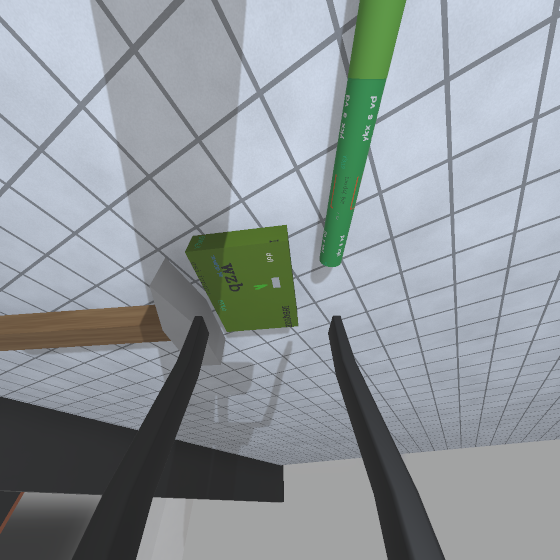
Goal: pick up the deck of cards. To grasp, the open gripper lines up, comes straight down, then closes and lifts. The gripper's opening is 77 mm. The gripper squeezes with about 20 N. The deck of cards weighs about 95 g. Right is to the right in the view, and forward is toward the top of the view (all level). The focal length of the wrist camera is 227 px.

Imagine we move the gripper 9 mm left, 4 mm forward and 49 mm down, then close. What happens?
A finger hits the deck of cards on the way in.
